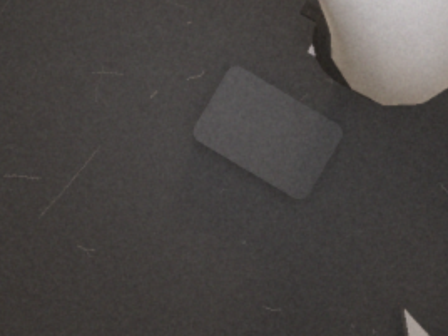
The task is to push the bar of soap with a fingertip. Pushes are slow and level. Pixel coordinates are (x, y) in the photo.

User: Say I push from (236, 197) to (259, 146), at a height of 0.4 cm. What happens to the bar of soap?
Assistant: It slides along with almost no turn.
